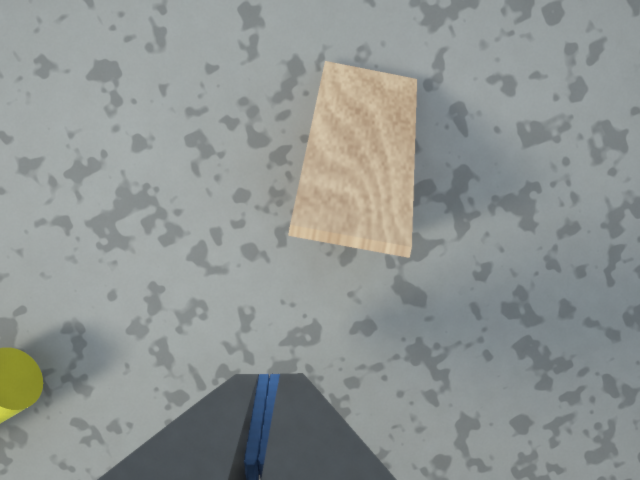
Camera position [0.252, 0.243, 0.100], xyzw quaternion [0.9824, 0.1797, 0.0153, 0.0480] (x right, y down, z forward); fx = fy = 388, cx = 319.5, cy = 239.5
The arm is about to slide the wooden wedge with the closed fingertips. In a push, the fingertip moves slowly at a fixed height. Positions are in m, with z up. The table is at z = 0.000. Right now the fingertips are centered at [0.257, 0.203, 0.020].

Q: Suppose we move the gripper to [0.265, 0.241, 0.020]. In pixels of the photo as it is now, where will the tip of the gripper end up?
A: [369, 234]

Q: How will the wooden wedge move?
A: It slides, and turns counterclockwise by about 15° (seen from above).

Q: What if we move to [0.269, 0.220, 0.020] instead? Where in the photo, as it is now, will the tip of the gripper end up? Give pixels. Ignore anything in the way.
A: [352, 330]

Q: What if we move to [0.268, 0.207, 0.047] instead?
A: [329, 472]

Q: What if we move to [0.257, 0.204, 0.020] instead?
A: [271, 379]
